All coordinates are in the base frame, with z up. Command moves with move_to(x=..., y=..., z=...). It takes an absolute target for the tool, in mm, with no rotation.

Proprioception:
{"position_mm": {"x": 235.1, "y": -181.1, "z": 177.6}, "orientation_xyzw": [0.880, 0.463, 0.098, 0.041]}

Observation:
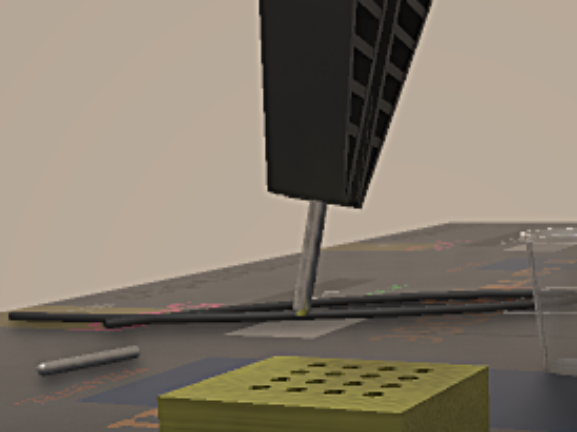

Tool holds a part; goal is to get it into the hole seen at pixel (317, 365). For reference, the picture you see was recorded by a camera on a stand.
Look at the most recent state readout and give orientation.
[0.880, 0.463, 0.098, 0.041]
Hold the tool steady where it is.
move_to(x=235.1, y=-181.1, z=177.6)
